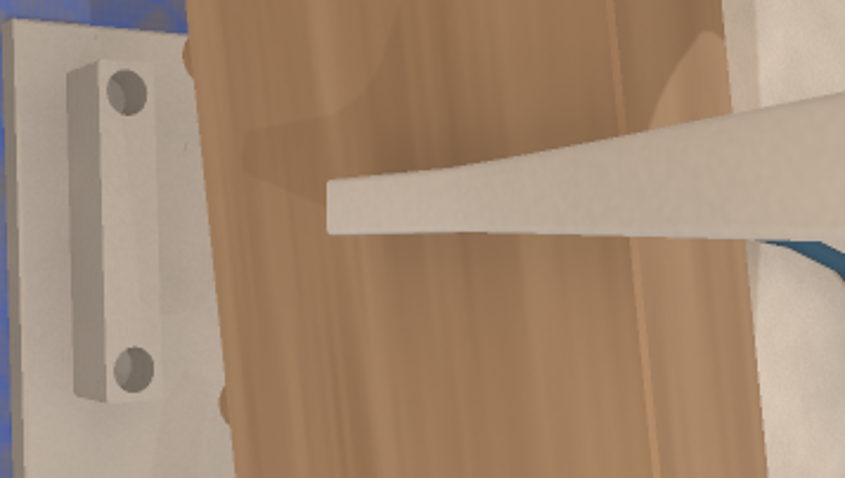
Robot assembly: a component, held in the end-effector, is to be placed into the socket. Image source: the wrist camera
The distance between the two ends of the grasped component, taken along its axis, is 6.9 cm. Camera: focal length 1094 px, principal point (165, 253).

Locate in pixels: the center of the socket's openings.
(130, 231)

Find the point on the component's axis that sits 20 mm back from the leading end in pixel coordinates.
(312, 220)

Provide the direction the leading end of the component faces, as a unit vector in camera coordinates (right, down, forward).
[-0.50, 0.04, 0.86]

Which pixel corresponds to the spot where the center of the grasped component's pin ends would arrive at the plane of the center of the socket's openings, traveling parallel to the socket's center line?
(96, 239)

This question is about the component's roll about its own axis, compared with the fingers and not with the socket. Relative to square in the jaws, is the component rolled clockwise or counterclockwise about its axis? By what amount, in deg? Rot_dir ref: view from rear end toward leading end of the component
Counterclockwise, 4.5°

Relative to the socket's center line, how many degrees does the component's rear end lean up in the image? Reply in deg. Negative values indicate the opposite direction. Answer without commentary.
1.3

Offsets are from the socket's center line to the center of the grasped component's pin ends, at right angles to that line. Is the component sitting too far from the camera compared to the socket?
No

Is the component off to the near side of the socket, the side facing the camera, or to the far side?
near

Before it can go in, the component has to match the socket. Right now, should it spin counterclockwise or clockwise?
clockwise

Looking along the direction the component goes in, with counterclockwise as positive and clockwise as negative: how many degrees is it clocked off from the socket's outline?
4.5°

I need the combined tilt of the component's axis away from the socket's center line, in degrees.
1.3°
